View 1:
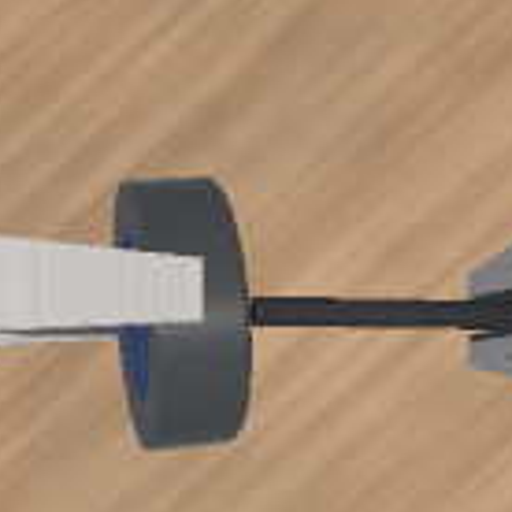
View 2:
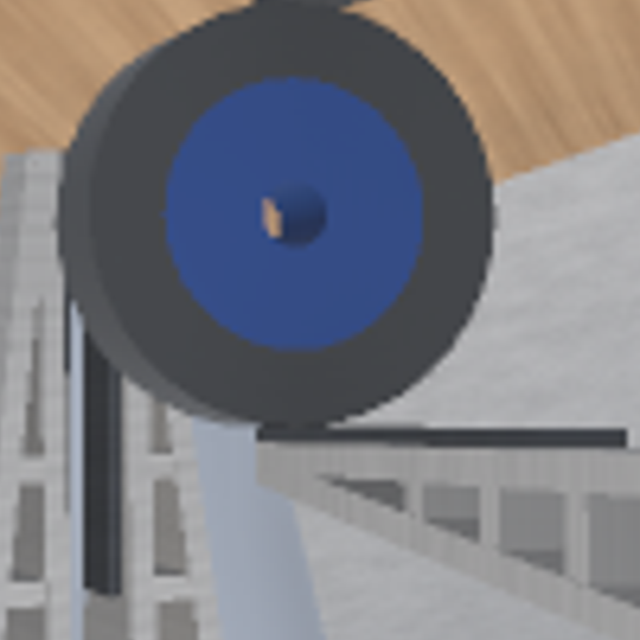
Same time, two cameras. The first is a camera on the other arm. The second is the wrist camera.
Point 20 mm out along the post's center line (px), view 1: (85, 307)
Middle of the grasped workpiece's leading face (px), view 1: (222, 310)
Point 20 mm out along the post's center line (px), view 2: (342, 201)
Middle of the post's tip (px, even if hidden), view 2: (229, 221)
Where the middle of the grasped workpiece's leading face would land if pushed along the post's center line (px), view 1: (253, 310)
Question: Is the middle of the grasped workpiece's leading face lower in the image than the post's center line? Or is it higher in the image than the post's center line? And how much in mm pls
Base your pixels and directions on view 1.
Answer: 0 mm
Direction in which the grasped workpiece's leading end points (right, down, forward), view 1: [0.97, -0.10, 0.22]
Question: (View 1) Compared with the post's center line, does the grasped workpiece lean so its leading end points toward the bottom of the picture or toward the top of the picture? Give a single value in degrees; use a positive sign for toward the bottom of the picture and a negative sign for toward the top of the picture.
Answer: -6
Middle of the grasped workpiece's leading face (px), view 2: (249, 224)
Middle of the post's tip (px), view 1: (252, 310)
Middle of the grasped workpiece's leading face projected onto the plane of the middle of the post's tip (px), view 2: (229, 227)
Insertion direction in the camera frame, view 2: [-0.30, 0.01, 0.95]
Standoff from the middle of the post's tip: 4 mm
